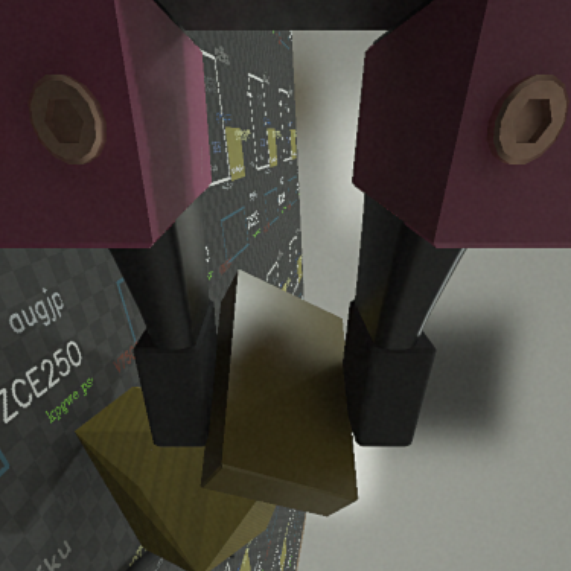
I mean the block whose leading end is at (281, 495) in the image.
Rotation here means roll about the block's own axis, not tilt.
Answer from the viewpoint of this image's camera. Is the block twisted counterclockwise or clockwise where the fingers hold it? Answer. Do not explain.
Clockwise
